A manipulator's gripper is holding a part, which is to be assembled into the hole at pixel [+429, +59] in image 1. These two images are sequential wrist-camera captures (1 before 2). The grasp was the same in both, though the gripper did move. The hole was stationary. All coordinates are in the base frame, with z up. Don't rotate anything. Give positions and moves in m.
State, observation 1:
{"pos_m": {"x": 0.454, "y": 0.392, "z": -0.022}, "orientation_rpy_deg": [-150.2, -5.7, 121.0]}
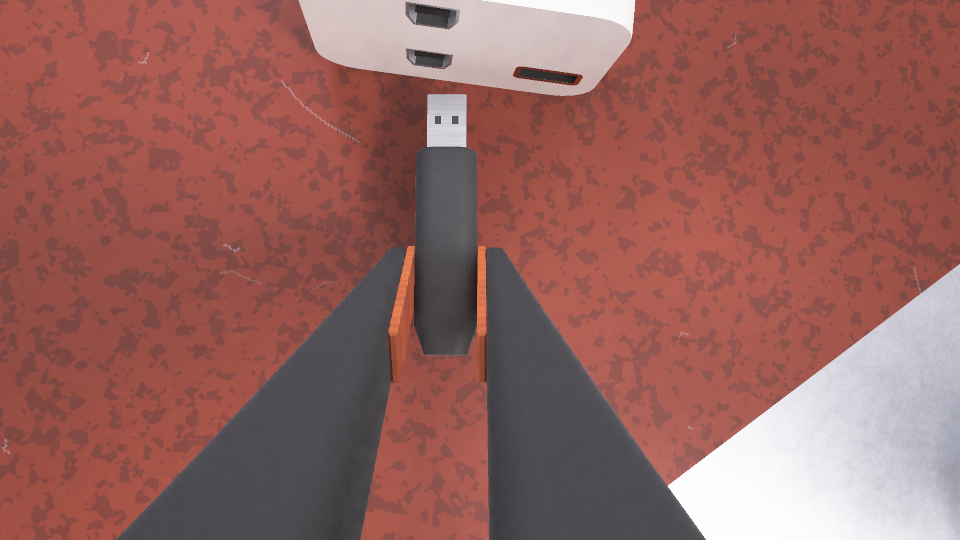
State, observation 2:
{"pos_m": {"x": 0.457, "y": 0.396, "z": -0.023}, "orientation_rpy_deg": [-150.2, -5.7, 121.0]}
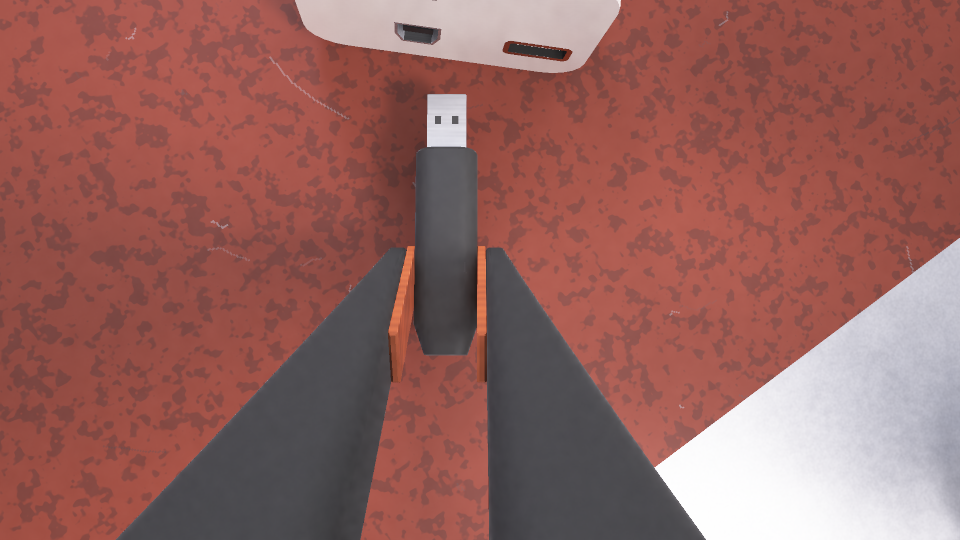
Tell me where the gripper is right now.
{"x": 0.457, "y": 0.396, "z": -0.023}

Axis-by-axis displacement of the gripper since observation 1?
{"x": 0.003, "y": 0.004, "z": -0.001}

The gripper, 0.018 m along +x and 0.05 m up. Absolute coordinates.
{"x": 0.475, "y": 0.396, "z": 0.027}
